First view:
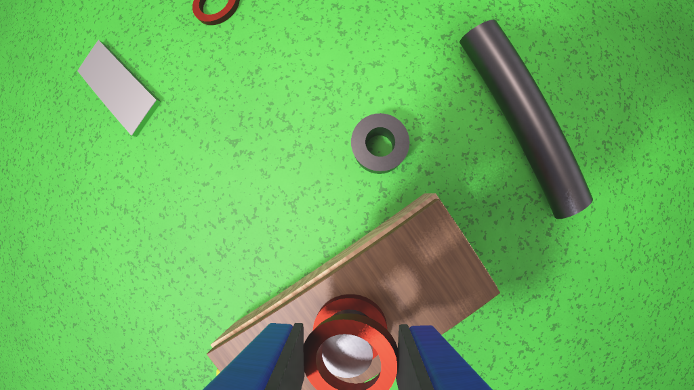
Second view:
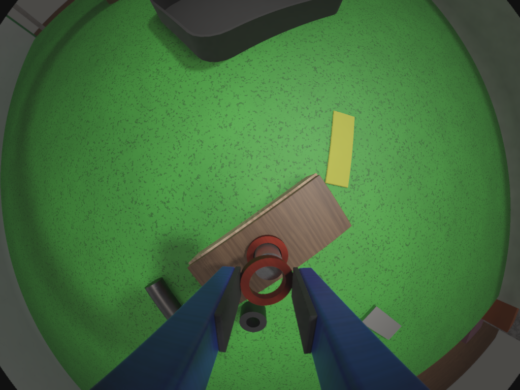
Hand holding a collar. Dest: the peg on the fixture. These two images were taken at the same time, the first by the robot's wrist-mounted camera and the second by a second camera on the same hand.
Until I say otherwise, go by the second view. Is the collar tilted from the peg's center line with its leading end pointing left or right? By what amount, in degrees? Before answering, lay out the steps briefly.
Leading end at (265, 278)
10 mm back along its center line: (270, 288)
If it were straight, that would be at (266, 288)
The difference has a component of 4.1 px right
At about 2.36 px/mm, that's 4.1 / 2.36 = 1.7 mm
Its tail end leans asin(1.7 / 10) = 10° that way, so its leading end points left
Answer: Left, 10°

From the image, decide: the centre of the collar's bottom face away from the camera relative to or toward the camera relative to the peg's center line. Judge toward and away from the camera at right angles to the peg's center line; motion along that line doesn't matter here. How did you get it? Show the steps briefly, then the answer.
The second view: leading end at (265, 278), peg at (269, 267)
The first view: leading end at (352, 356), peg at (346, 355)
Let g be the gap along the axis, d the offset away from the second view's camera, and s the offset to the right in the second view
s ≈ -2.6 mm
In the second view it looks 5.3 mm out along the axis: 0.37 g + 0.93 d + 0.03 s = 5.3
In the first view it looks -0.1 mm out along the axis: 0.45 g - 0.86 d + 0.24 s = -0.1
Solving: g = 6.9 mm, d = 3.0 mm
Answer: Away
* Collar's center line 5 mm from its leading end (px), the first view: (347, 364)
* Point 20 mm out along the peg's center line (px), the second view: (272, 284)
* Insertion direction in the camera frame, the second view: [-0.02, -0.01, 1.00]
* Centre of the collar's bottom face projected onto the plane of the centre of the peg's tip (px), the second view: (264, 272)
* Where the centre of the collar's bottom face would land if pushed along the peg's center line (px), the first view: (353, 345)
